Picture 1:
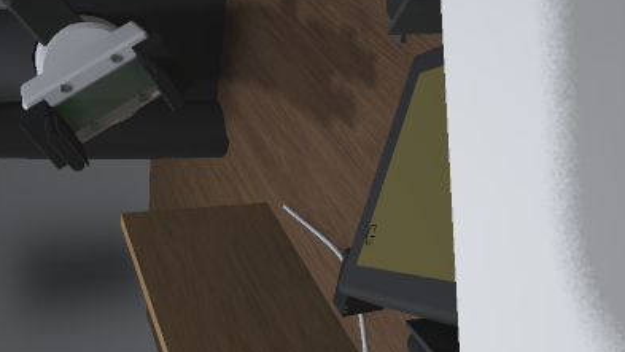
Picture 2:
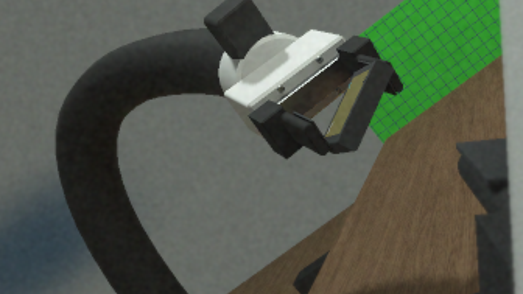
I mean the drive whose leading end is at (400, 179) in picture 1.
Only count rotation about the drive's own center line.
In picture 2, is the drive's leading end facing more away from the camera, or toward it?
Toward

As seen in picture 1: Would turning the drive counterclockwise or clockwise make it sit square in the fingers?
Counterclockwise
